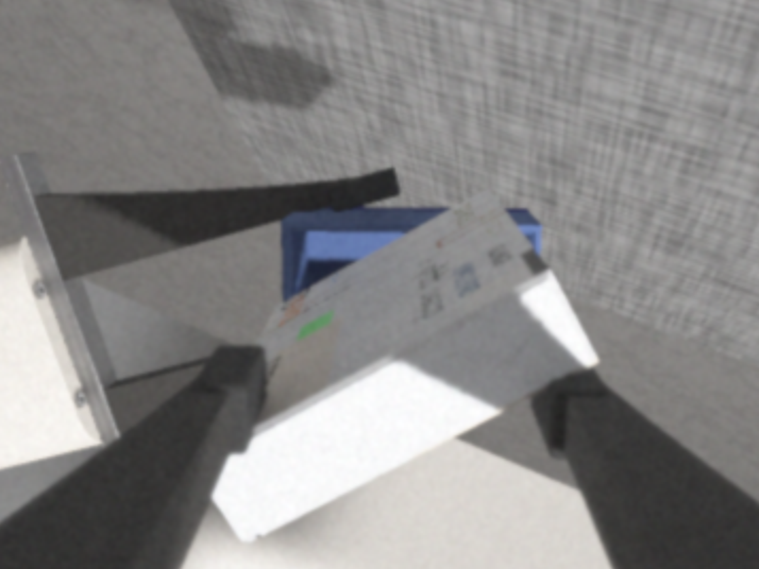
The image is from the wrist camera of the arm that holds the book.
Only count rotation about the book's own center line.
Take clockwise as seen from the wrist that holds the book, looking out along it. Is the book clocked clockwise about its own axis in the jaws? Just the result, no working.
No
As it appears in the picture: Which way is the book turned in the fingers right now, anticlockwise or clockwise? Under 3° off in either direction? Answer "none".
Anticlockwise
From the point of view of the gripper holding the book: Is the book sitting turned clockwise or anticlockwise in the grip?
Anticlockwise
